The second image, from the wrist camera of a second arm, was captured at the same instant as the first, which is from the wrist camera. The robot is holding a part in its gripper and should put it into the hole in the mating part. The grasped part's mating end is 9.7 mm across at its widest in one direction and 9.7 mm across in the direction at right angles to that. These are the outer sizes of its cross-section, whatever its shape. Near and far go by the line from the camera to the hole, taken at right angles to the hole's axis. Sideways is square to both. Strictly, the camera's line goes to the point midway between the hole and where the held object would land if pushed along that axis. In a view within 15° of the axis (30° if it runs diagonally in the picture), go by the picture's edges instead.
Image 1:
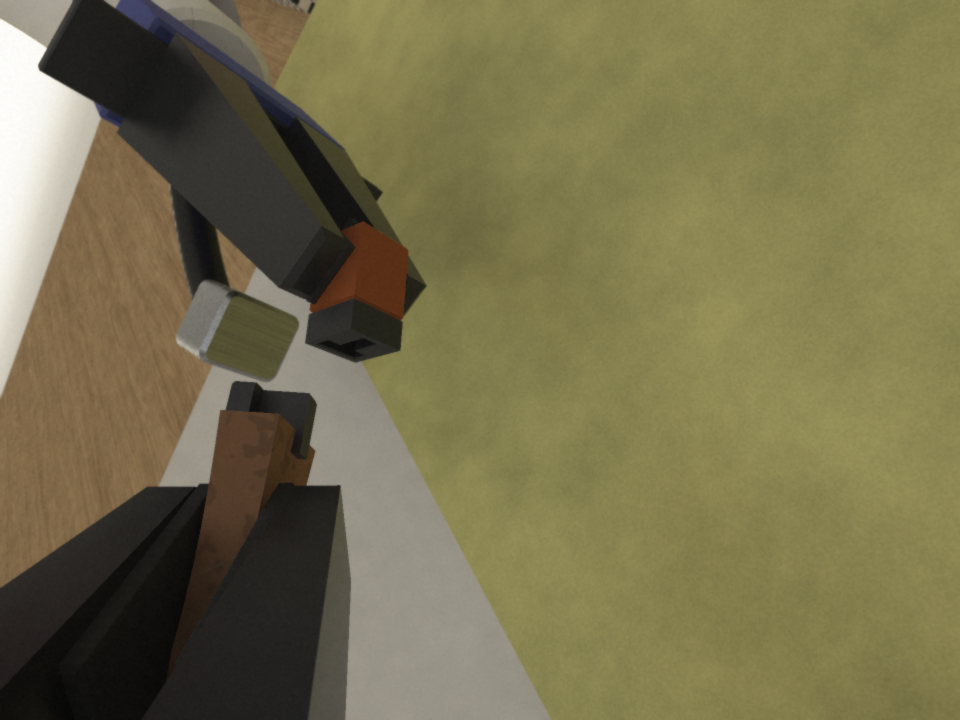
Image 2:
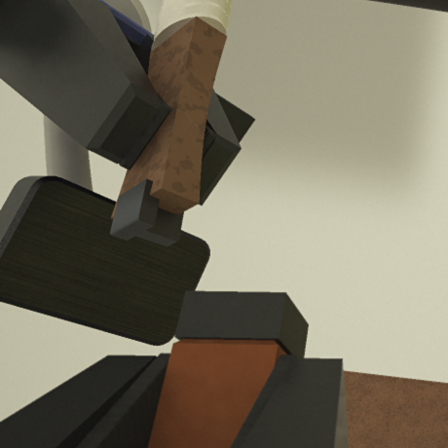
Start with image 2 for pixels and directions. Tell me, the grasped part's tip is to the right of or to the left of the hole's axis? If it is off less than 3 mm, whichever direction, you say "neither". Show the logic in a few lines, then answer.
Leading end at (149, 236), hole at (251, 308)
Gap along the axis ≈ 20.8 mm
Pushed straight in, it lands at (118, 345)
Its miss has a component of 120.1 px to the left
Scale that way ≈ 6.95 px/mm
Offset = 120.1 / 6.95 = 17.3 mm
Answer: left
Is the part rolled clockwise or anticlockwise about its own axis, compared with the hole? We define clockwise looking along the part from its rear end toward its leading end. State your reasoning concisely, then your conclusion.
Across its leading end, its midline runs from (124, 227) to (172, 244)
Matched to the hole, that would run from (137, 225) to (160, 246)
So it's rolled about 36° clockwise
Answer: clockwise
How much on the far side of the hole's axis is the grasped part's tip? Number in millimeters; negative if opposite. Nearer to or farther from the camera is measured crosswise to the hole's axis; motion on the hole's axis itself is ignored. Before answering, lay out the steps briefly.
Leading end at (149, 236), hole at (251, 308)
Gap along the axis ≈ 20.8 mm
Pushed straight in, it lands at (118, 345)
Its miss has a component of 55.0 px further from the camera
Scale that way ≈ 1.82 px/mm
Offset = 55.0 / 1.82 = 30.2 mm
Answer: 30.2
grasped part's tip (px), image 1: (279, 395)
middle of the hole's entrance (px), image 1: (353, 347)
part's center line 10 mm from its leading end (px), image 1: (265, 465)
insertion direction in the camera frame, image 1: [0.03, -0.94, 0.35]
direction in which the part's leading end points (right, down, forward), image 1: [0.08, -0.92, 0.39]
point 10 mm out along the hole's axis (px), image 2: (263, 245)
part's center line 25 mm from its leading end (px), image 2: (171, 126)
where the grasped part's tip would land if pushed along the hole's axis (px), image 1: (299, 262)
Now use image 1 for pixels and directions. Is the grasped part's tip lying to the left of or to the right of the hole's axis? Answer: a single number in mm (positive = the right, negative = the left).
-10.6
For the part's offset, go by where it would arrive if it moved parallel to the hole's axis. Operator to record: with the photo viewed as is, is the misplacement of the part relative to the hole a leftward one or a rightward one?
Leftward
